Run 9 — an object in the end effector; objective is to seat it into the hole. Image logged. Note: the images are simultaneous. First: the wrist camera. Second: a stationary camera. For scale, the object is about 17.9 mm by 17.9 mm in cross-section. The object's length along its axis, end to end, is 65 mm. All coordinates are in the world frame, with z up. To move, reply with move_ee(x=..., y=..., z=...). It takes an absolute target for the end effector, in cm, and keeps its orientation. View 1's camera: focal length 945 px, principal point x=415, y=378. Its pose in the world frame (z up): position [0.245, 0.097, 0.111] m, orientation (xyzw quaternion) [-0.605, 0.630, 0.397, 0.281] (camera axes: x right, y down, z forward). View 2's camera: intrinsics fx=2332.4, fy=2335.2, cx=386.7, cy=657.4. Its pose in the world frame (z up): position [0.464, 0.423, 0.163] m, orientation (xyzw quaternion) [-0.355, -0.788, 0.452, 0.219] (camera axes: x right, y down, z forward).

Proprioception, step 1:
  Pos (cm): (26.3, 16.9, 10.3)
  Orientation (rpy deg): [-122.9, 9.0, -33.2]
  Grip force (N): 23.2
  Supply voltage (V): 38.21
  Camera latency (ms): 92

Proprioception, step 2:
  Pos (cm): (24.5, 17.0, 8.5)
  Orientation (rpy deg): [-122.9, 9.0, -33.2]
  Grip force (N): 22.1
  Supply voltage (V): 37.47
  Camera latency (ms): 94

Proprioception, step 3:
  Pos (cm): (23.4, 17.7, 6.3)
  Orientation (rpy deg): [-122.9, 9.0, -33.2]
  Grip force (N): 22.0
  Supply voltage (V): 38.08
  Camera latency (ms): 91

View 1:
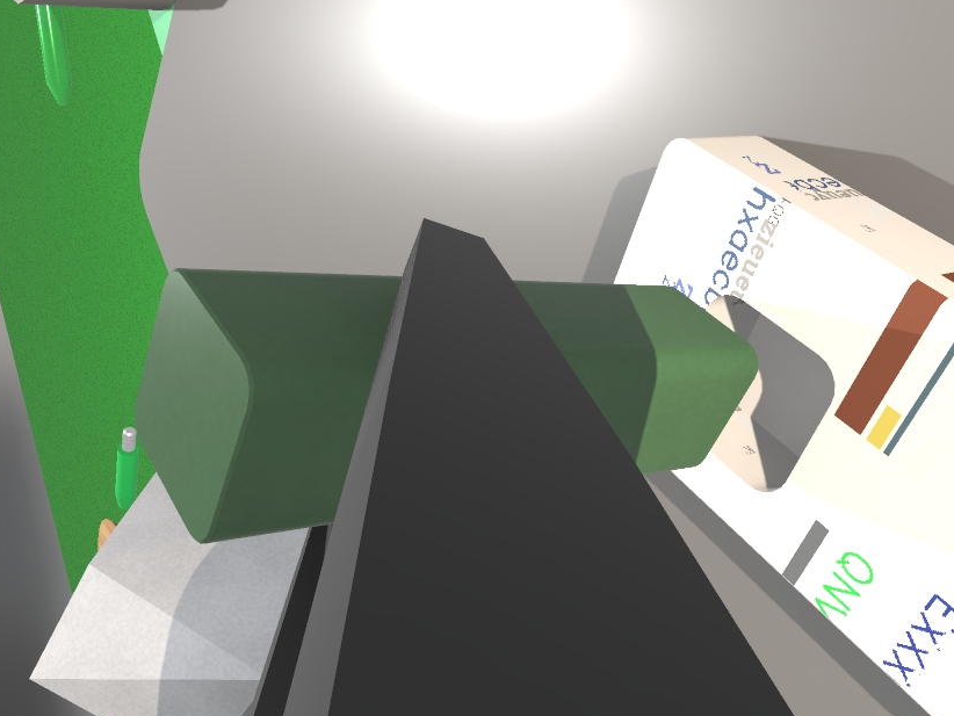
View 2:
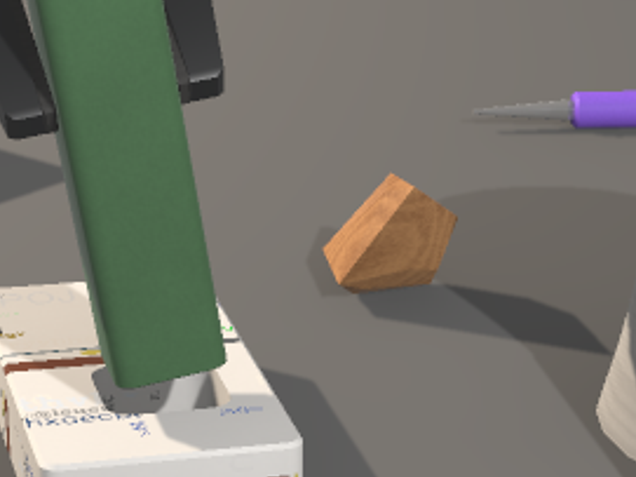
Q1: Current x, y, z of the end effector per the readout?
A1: (23.4, 17.7, 6.3)
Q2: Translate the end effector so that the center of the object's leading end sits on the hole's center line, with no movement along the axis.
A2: move_ee(x=23.1, y=17.3, z=6.3)
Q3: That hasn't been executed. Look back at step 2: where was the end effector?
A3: (24.5, 17.0, 8.5)
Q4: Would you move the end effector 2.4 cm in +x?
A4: move_ee(x=25.8, y=17.7, z=6.3)
